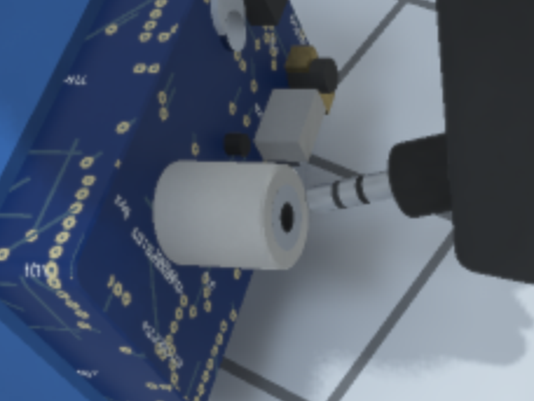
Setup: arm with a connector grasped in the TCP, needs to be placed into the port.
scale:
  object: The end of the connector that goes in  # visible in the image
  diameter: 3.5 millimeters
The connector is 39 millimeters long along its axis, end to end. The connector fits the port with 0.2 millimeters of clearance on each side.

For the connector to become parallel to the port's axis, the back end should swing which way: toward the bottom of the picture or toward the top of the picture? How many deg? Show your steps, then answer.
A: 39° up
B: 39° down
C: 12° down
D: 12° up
Tip at (311, 200)
10 mm back along its center line: (379, 186)
If it were straight, that would be at (385, 203)
The difference has a component of 16.6 px toward the top of the picture
At about 8.24 px/mm, that's 16.6 / 8.24 = 2.0 mm
Its back end leans asin(2.0 / 10) = 12° that way, so its tip points toward the bottom of the picture
=> C
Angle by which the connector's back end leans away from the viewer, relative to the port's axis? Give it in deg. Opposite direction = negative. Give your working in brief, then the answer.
If it were straight, the connector would be seen about 65° from end-on
It's seen about 57° from end-on
Its back end leans 65 - 57 = 8° toward the viewer, so its tip points away from the viewer
=> -8
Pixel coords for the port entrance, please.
(286, 217)
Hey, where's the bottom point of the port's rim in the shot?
(286, 232)
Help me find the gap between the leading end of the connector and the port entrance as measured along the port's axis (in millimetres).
3.6 mm
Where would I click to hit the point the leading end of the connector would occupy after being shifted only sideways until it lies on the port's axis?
(313, 218)
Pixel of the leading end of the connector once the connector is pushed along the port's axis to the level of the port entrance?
(285, 199)
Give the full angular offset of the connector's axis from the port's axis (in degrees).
15°
